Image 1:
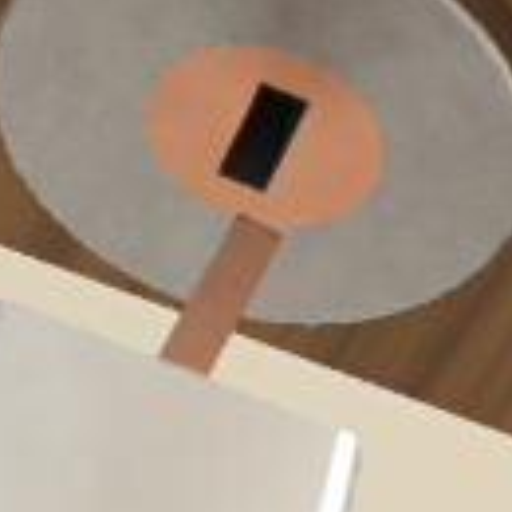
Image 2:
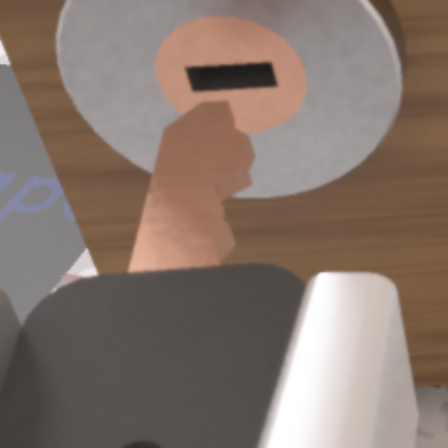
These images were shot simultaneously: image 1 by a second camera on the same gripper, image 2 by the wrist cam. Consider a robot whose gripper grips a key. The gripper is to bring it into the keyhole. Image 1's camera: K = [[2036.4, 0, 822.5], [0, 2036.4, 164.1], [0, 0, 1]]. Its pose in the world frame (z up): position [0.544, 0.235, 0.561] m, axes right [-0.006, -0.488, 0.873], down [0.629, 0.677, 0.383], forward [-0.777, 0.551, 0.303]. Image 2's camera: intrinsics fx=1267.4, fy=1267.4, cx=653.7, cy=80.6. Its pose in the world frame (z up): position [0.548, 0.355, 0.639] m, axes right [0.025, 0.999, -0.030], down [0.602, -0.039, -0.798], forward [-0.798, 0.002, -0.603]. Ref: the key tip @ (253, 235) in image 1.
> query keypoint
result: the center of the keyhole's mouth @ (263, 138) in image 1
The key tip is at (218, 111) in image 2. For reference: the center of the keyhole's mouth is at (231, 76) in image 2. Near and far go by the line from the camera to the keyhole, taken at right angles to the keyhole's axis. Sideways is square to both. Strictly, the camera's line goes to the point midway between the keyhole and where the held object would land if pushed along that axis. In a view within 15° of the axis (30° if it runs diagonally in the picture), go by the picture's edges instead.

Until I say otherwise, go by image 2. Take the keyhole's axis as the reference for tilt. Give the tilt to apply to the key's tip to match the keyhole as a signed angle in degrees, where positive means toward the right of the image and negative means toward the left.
+5°

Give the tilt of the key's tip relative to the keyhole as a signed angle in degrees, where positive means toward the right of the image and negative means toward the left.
-5°

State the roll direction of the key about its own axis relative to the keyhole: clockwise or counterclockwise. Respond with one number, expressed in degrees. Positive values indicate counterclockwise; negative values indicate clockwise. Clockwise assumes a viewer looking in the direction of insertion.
-2

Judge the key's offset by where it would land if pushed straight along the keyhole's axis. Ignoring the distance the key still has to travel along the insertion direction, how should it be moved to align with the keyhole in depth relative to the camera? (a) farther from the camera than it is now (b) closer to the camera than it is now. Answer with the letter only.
a

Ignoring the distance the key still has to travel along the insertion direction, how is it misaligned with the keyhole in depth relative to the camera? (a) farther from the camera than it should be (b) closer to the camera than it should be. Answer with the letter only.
b

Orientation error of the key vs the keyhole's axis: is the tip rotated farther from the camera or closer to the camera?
Closer
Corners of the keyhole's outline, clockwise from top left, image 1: (261, 80), (311, 101), (265, 193), (215, 173)
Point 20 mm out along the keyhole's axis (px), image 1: (171, 391)
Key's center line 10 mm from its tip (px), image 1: (184, 360)
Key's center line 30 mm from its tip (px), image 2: (158, 404)
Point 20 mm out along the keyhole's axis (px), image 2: (182, 222)
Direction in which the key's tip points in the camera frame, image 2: [-0.10, -0.69, 0.72]
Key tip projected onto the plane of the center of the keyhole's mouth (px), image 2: (234, 64)
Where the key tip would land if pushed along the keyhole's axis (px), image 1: (282, 153)
